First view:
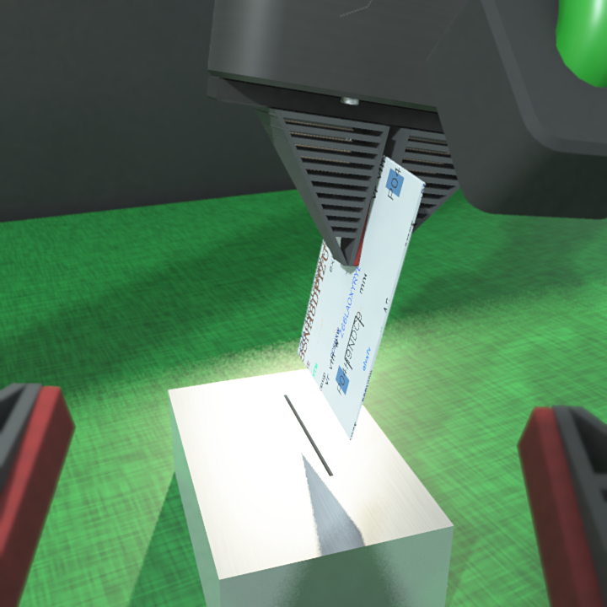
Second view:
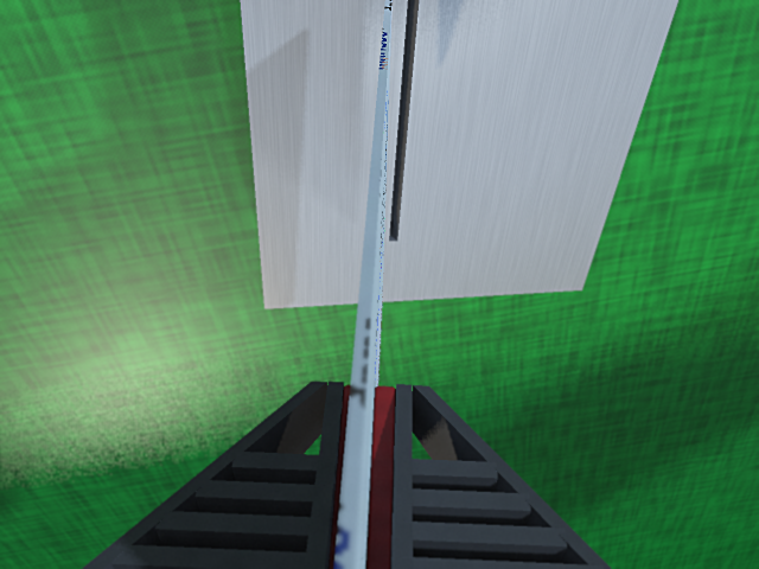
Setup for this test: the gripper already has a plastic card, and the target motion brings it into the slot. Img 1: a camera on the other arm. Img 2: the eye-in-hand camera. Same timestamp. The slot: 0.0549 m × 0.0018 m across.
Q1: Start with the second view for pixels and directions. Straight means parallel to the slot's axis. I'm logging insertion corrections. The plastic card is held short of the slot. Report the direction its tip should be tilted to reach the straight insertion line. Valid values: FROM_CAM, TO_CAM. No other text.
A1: TO_CAM
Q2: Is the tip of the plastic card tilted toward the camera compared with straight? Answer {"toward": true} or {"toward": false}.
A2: {"toward": false}
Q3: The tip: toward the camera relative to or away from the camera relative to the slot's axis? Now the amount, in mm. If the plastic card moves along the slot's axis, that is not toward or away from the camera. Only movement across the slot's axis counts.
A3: toward, 2.5 mm
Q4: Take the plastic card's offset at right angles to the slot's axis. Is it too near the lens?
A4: Yes
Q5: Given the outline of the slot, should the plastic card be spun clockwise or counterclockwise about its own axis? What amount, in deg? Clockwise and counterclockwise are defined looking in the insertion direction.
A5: clockwise, 1°
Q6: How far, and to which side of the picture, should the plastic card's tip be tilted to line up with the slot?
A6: 8° to the left
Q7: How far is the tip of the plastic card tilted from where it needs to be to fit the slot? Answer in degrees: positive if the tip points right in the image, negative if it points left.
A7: +8°
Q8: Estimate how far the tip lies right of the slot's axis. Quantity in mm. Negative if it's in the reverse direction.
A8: -5.1
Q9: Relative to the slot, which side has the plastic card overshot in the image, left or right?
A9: Left
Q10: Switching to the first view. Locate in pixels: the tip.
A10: (322, 392)
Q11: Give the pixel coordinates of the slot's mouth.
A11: (306, 431)
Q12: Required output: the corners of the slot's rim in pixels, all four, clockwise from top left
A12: (282, 395), (287, 394), (333, 474), (328, 475)
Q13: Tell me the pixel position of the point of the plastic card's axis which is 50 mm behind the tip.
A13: (355, 263)
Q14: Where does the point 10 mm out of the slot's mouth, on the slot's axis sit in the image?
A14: (306, 407)
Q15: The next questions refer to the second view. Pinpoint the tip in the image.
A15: (383, 169)
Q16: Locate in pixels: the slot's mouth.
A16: (403, 120)
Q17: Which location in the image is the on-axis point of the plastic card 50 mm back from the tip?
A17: (369, 405)
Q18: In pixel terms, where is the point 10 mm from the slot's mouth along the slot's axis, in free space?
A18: (412, 153)
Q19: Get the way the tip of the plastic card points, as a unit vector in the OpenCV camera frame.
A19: [0.03, -0.61, 0.79]
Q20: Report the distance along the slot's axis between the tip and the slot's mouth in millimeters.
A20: 15.4 mm
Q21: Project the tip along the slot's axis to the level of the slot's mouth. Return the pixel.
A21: (371, 116)
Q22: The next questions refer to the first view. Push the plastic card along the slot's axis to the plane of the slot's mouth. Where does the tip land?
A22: (321, 430)
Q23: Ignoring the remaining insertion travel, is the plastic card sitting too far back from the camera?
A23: Yes.
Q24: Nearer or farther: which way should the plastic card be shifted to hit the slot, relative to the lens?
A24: Nearer
